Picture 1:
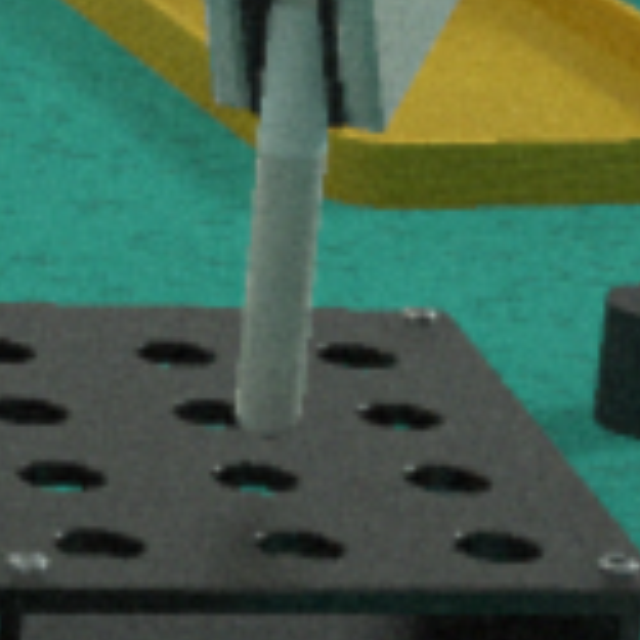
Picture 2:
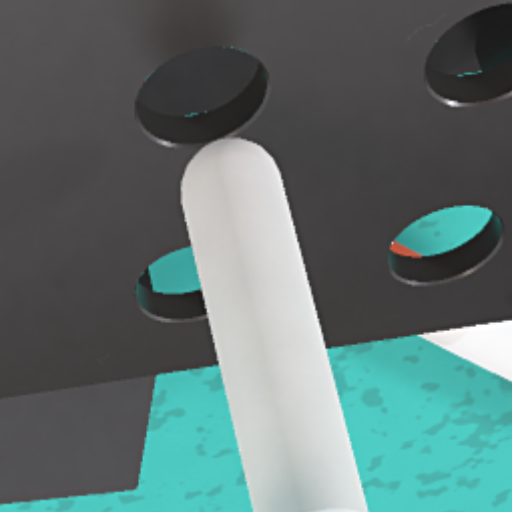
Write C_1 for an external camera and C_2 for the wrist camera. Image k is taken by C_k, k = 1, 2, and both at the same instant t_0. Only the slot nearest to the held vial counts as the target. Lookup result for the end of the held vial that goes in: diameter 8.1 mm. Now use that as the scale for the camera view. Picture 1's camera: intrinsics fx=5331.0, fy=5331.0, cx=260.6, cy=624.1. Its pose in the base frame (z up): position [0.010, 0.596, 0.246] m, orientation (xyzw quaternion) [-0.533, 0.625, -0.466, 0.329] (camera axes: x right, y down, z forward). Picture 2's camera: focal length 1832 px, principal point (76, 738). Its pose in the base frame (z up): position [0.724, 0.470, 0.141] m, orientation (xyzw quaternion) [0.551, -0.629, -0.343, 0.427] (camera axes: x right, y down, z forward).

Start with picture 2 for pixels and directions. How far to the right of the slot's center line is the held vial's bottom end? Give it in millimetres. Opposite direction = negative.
1
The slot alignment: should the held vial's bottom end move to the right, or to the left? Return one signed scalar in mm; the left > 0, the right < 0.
1
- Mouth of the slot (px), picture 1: (256, 477)
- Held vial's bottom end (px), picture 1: (265, 437)
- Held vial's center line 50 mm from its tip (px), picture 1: (302, 37)
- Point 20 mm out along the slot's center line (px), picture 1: (270, 321)
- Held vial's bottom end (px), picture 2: (221, 152)
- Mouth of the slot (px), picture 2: (202, 99)
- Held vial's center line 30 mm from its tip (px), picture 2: (299, 466)
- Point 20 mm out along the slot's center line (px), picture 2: (250, 297)
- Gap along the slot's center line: 5 mm
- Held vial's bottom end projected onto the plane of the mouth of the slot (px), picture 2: (209, 101)
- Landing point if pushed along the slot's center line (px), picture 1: (262, 478)
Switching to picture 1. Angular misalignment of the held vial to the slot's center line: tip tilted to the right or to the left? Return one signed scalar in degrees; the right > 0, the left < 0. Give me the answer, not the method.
0
